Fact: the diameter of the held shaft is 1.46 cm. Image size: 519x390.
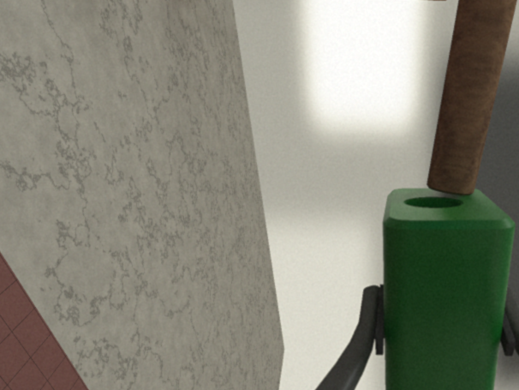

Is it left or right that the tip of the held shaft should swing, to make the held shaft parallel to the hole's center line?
Right
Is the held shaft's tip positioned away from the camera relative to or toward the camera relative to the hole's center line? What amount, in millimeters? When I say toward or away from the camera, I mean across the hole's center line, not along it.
Away, 12.9 mm
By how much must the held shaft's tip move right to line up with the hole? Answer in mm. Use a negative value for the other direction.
-4.5
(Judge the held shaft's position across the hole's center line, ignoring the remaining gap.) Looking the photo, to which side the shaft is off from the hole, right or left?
Right
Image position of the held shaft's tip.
(449, 190)
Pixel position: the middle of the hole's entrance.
(433, 202)
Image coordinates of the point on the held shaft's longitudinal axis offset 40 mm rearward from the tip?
(480, 36)
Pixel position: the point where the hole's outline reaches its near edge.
(432, 207)
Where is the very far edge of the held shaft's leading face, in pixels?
(449, 187)
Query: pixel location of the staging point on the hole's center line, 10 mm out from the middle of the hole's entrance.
(434, 164)
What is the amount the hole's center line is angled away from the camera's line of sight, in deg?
79.4 degrees
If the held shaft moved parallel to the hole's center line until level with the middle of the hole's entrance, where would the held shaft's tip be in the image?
(449, 194)
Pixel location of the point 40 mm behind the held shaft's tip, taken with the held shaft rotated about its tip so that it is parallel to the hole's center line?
(458, 34)
